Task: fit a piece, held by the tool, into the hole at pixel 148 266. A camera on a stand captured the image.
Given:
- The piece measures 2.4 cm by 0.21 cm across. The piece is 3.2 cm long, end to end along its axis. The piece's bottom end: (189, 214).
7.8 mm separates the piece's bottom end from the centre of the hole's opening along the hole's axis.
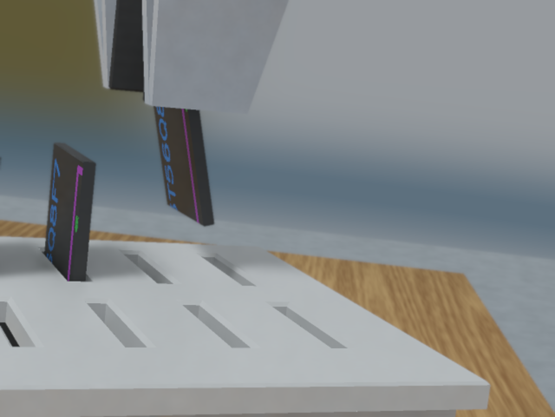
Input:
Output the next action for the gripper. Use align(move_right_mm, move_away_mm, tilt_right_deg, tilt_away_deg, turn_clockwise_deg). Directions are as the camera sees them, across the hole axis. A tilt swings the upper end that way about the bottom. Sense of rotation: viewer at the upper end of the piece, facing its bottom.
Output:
align(-6.4, -12.3, 13, 3, -1)
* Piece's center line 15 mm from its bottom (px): (179, 134)
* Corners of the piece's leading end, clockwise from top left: (167, 205), (177, 203), (214, 224), (203, 227)
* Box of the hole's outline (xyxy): [122, 250, 177, 283]
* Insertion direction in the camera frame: [-0.11, 0.98, 0.15]
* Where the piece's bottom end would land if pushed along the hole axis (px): (185, 255)
